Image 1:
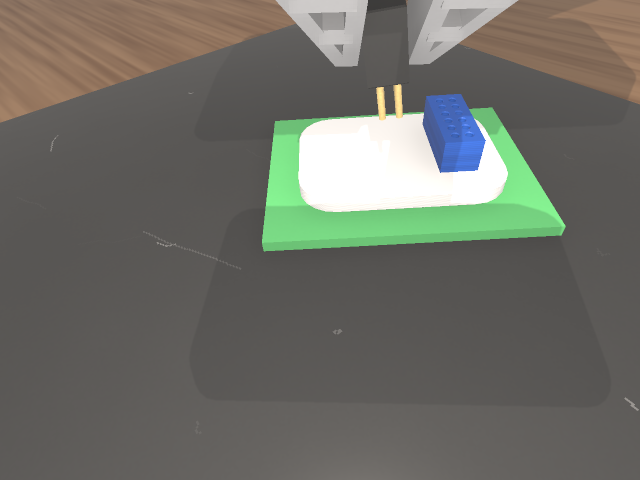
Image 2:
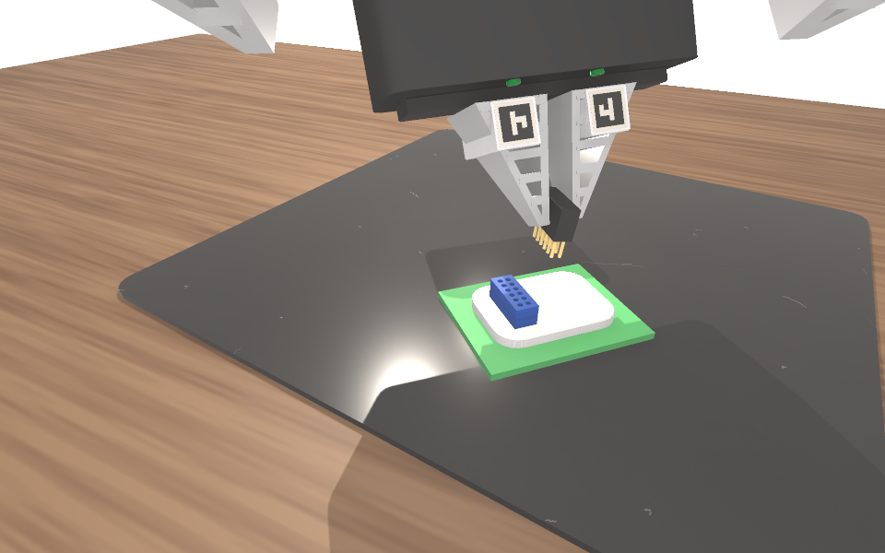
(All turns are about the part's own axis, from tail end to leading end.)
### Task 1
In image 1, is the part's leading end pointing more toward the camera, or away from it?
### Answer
Away

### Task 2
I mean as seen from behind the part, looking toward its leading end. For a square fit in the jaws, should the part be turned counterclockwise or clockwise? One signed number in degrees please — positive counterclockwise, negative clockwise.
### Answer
6

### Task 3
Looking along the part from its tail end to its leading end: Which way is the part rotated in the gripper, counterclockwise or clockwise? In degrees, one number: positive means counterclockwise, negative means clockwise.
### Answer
-6

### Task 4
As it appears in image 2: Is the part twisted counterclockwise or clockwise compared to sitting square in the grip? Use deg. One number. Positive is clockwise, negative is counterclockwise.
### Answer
6
